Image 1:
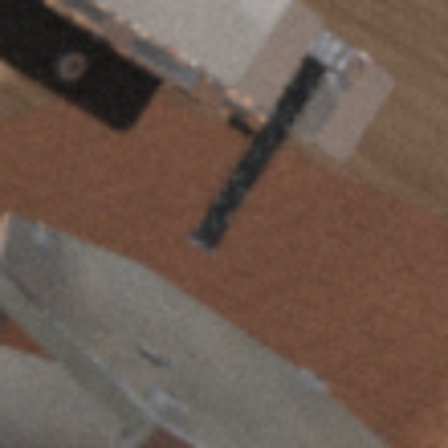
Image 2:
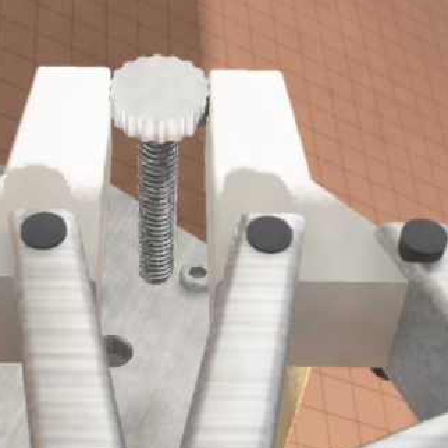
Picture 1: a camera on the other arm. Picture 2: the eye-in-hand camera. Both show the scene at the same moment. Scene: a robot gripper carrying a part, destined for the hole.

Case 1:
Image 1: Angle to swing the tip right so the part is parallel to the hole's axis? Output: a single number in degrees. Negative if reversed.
-3.7

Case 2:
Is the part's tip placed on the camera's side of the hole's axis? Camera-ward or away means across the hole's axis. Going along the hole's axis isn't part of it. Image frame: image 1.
yes

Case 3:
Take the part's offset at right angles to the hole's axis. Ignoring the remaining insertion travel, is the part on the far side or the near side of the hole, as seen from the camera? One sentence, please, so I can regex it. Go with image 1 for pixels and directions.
It is on the near side.

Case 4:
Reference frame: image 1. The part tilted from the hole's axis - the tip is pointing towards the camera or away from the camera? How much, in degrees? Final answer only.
towards, 6.2°

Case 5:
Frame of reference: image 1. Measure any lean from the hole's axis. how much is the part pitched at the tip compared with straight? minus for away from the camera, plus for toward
+6.2°

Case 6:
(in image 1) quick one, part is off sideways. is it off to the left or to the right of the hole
to the left

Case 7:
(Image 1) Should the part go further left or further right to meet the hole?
right
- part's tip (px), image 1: [200, 247]
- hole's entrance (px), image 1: [154, 358]
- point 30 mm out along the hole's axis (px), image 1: [283, 183]
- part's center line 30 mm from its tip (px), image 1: [319, 60]
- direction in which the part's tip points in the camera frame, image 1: [-0.53, 0.84, -0.07]
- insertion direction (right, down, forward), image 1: [-0.59, 0.80, 0.03]
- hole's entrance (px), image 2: [111, 350]
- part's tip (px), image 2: [156, 272]
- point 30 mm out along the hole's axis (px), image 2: [119, 193]
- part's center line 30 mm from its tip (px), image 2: [159, 109]
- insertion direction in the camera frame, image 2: [-0.07, 0.79, 0.61]
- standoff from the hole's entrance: 17 mm
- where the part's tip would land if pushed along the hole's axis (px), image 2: [149, 355]
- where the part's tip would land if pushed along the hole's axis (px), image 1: [127, 346]
